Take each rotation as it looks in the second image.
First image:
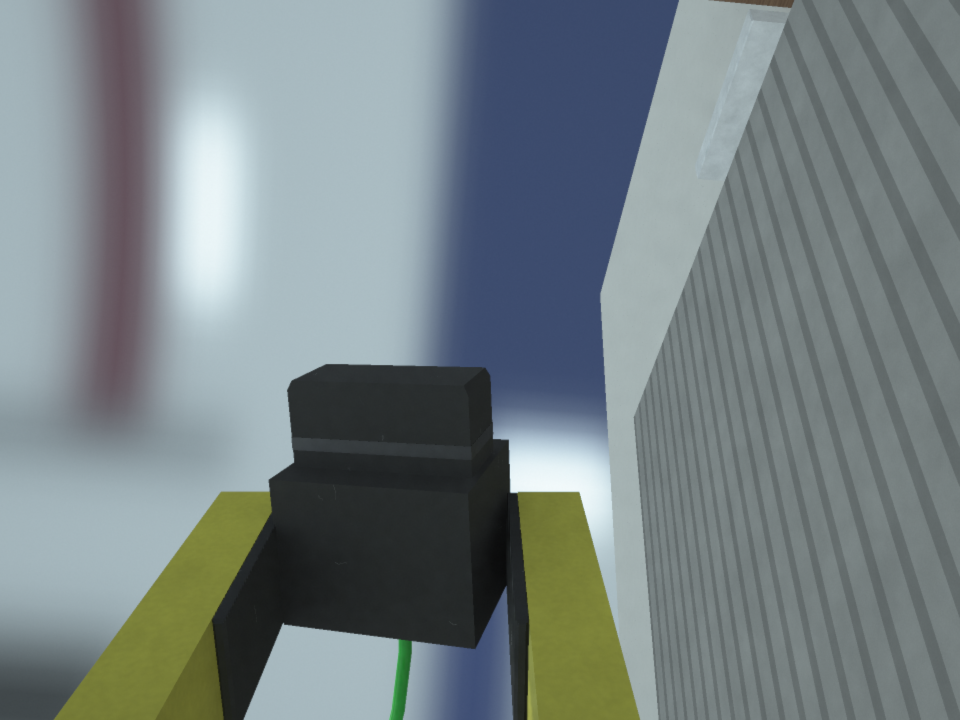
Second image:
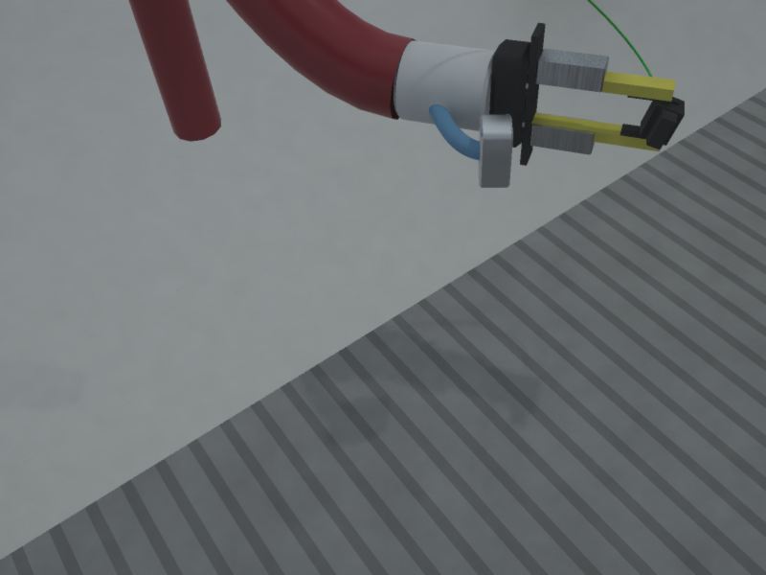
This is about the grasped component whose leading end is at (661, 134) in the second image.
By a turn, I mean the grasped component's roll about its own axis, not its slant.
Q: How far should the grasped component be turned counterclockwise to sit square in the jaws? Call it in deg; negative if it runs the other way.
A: 16
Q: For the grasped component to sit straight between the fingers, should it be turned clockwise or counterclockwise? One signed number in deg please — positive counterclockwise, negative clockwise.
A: 16
